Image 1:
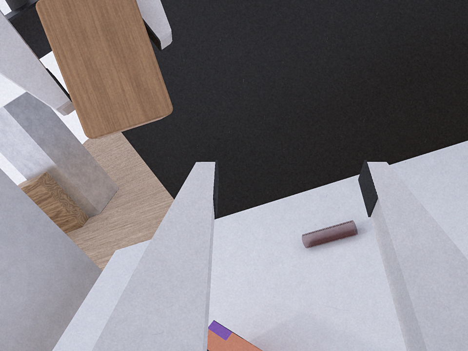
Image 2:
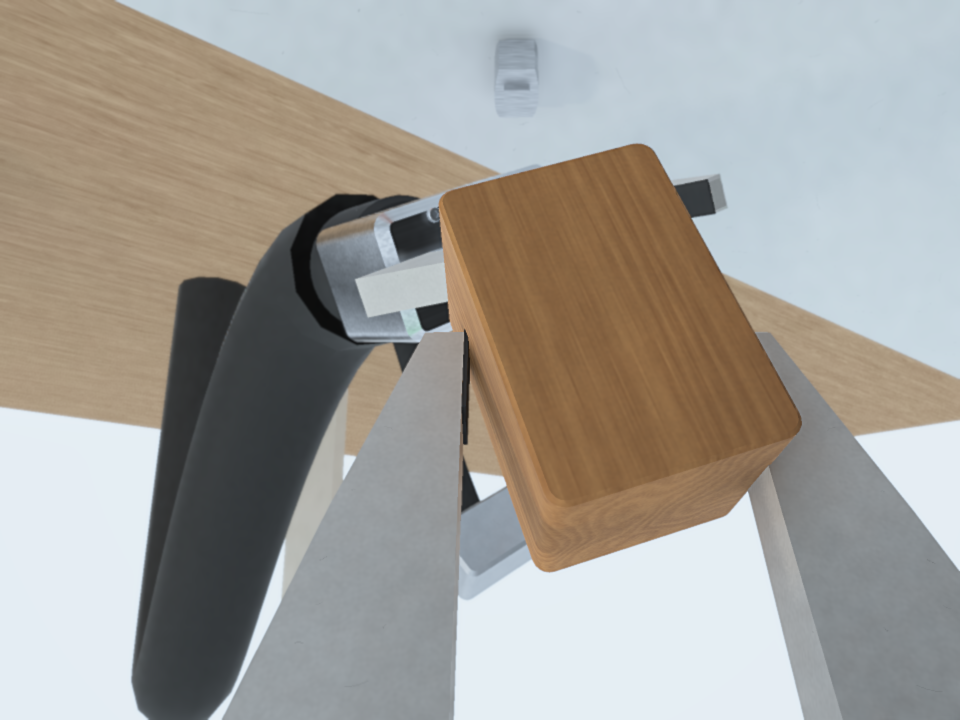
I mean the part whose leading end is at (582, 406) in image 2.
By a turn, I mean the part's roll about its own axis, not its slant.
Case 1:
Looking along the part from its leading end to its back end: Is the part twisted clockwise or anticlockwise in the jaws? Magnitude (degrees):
18 degrees clockwise

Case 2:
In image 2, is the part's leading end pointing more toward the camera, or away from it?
Away

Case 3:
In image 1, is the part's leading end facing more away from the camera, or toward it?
Toward
